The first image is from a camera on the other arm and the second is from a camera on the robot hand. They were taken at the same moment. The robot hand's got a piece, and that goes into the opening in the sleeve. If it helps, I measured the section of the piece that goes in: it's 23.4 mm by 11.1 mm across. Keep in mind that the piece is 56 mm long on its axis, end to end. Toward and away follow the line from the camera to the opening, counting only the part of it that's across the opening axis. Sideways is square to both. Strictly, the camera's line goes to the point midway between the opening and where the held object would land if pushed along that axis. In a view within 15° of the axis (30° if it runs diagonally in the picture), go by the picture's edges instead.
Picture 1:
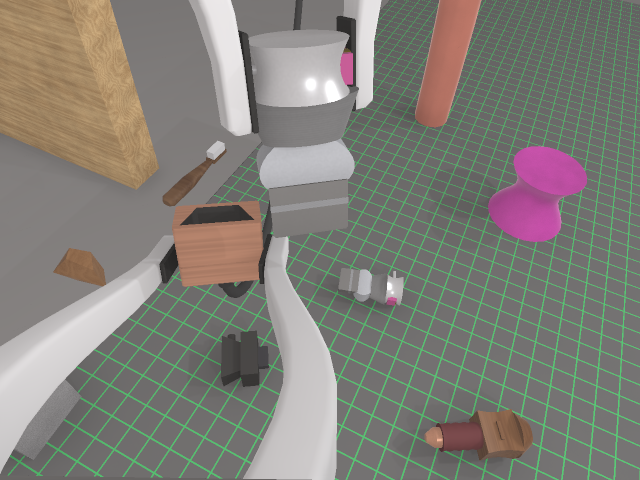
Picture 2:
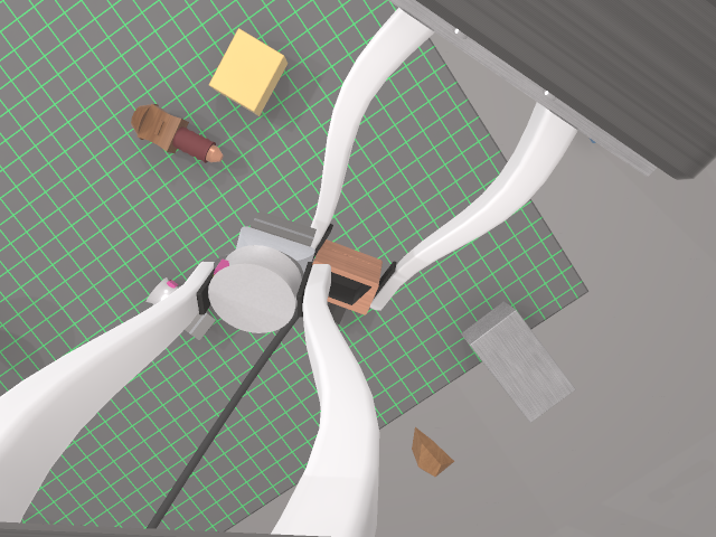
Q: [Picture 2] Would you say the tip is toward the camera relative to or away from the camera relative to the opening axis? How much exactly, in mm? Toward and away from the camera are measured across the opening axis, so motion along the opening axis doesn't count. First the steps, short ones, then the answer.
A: Picture 2: tip at [285, 231], opening at [340, 288]
Picture 1: tip at [308, 224], opening at [217, 214]
Let g be the gap along the axis, d the offset away from picture 2's camera, and s the offset to the right in picture 2
s ≈ -30.2 mm
In picture 2 it looks -15.2 mm out along the axis: 0.49 g + 0.86 d + 0.12 s = -15.2
In picture 1 it looks -6.3 mm out along the axis: 0.88 g + 0.46 d + 0.07 s = -6.3
Solving: g = 3.2 mm, d = -15.3 mm
Final answer: 15.3 mm toward
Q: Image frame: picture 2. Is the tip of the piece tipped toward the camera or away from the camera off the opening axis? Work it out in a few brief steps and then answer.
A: If it were straight, the piece would be seen about 26° from end-on
It's seen about 24° from end-on
Its tail end leans 26 - 24 = 2° toward the camera, so its tip points away from the camera
Final answer: away
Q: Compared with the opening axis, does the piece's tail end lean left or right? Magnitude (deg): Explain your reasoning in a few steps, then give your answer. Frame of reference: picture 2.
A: Tip at [285, 231]
50 mm back along its center line: [256, 290]
If it were straight, that would be at [247, 291]
The difference has a component of 8.2 px right
At about 3.22 px/mm, that's 8.2 / 3.22 = 2.5 mm
Its tail end leans asin(2.5 / 50) = 3° that way, so its tip points left
Final answer: 3 degrees right
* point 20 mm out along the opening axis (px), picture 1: [211, 159]
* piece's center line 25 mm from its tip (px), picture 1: [303, 151]
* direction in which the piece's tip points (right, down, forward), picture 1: [0.03, 0.84, 0.55]
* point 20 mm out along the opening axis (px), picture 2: [333, 312]
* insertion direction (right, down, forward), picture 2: [0.11, -0.43, 0.90]
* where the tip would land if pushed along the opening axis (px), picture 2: [287, 228]
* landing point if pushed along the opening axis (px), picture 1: [308, 232]
